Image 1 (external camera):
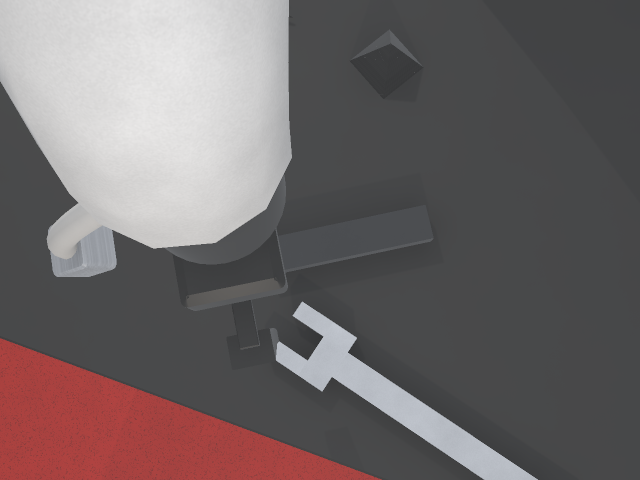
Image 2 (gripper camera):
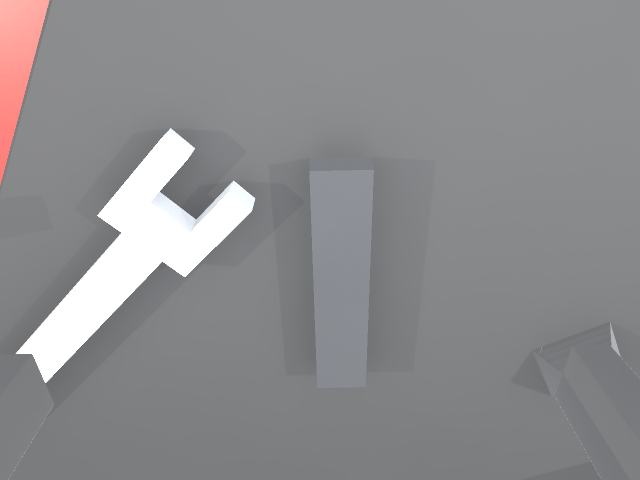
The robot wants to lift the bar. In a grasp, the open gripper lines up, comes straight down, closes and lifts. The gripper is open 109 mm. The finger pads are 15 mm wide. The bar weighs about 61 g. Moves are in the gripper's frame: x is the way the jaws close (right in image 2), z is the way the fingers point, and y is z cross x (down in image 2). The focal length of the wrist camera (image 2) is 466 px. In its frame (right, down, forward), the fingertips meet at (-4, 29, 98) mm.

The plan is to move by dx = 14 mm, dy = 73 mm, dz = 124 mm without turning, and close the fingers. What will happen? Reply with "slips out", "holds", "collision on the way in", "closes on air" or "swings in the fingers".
closes on air

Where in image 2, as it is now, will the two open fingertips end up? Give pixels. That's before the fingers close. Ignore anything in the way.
(236, 299) and (446, 296)

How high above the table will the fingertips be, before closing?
20 mm

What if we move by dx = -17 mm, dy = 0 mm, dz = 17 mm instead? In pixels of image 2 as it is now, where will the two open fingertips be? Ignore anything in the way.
(8, 328) and (460, 322)

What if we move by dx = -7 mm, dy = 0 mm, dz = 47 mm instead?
(102, 260) and (468, 254)

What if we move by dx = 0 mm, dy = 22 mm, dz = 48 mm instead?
(140, 316) and (478, 311)

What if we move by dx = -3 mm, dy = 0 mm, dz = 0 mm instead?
(28, 380) and (547, 373)
